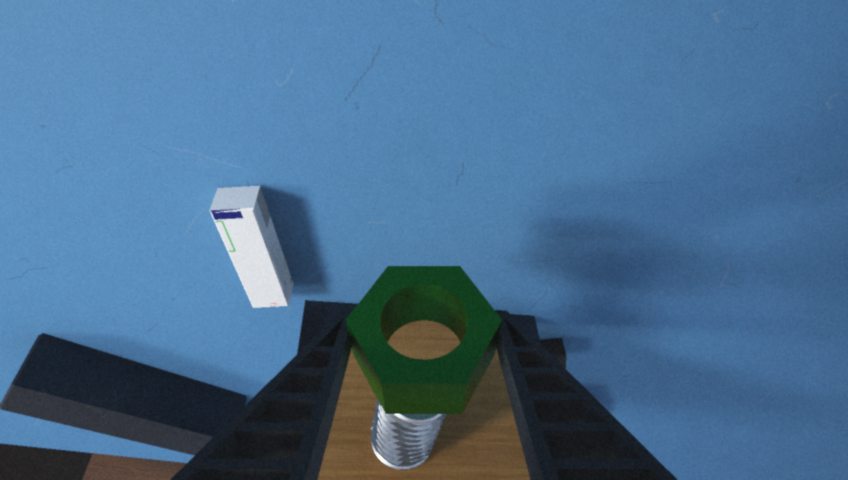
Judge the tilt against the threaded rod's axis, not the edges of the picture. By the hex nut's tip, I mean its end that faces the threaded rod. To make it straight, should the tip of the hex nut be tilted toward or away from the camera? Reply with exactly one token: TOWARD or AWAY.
TOWARD

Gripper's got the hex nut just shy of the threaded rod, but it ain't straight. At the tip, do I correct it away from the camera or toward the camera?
Toward

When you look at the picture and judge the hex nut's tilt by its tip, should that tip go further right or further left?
The tip should go further left.

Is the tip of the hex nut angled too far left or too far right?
Too far right

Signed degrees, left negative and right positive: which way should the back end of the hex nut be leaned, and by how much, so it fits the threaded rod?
+8°

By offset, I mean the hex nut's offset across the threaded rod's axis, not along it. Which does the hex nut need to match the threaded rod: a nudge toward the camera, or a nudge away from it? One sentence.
It needs a nudge toward the camera.

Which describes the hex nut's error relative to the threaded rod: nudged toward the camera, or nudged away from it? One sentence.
It's nudged away from the camera.
